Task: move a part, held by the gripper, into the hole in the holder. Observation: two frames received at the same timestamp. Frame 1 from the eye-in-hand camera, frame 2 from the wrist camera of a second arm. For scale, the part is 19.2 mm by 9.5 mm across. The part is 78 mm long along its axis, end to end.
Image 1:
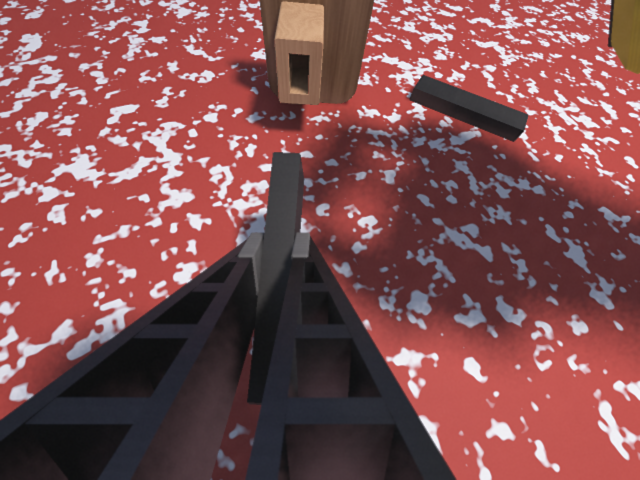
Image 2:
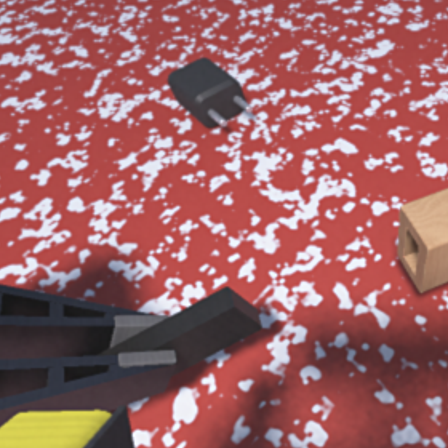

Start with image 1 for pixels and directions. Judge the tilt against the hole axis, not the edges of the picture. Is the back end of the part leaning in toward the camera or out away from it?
away
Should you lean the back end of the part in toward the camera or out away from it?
toward
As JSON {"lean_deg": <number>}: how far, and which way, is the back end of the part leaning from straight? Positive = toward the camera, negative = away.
{"lean_deg": -14}
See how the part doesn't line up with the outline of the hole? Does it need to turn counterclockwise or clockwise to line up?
clockwise
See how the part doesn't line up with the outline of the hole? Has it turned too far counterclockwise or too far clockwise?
counterclockwise
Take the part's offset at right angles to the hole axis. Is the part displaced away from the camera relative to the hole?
No
